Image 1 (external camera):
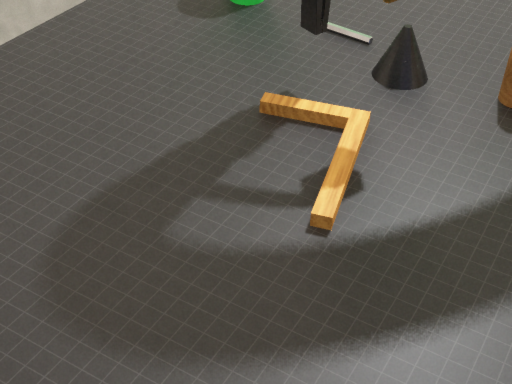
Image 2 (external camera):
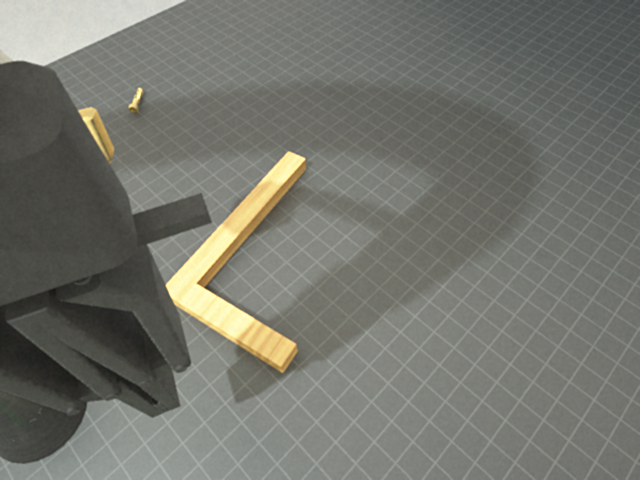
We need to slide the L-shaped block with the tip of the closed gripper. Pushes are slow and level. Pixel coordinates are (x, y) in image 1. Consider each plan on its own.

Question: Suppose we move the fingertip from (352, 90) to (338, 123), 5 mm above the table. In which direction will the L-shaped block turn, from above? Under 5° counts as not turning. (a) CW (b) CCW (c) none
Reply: c

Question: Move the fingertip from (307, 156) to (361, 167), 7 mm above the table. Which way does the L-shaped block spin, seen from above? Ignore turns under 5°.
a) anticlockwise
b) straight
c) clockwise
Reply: a

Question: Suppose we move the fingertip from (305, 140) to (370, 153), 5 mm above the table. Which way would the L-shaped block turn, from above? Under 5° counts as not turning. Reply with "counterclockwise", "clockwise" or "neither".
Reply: neither

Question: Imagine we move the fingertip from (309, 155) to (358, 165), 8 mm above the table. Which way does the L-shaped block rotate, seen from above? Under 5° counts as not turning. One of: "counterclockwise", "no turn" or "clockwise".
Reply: counterclockwise

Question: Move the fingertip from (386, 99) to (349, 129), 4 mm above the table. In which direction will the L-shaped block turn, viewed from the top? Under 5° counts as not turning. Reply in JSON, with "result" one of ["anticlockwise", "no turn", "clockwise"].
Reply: {"result": "no turn"}
